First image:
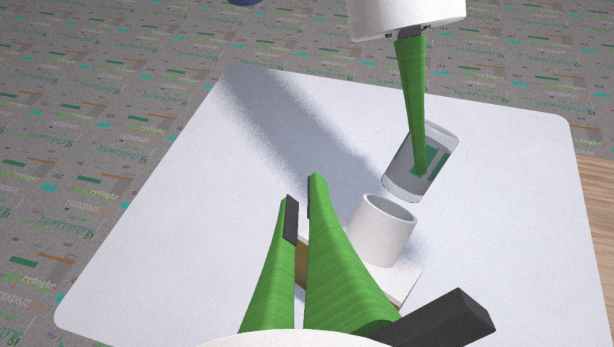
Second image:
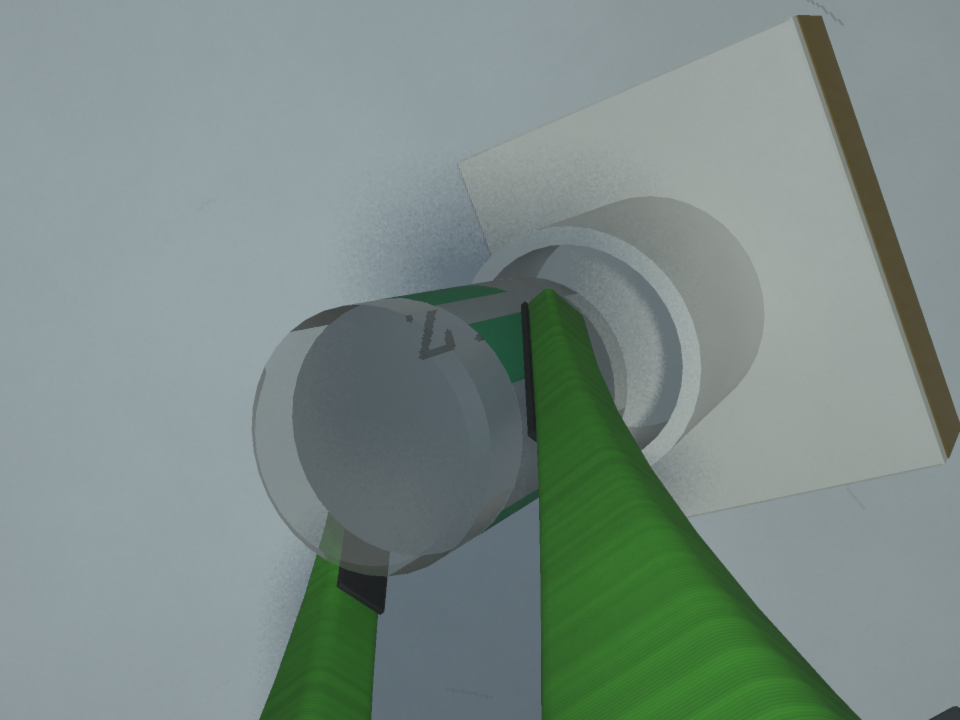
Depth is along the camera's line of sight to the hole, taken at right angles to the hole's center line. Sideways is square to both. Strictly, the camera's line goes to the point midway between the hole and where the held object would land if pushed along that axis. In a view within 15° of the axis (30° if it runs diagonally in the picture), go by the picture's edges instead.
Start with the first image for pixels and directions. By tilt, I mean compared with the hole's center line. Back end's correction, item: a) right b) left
b
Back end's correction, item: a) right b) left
b
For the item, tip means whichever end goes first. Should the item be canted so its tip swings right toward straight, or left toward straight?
Right
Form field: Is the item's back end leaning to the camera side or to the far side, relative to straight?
The back end leans 6° to the camera side.
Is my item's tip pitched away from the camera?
Yes.
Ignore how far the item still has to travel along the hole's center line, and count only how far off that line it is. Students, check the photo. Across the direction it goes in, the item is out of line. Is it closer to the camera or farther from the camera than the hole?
Farther
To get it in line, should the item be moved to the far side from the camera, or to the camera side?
To the camera side, 1.0 mm.
